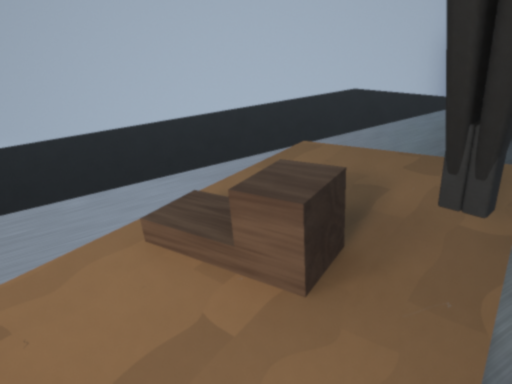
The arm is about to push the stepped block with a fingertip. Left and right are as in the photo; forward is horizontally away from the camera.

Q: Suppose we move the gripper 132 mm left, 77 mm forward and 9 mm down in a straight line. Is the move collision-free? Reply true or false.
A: false
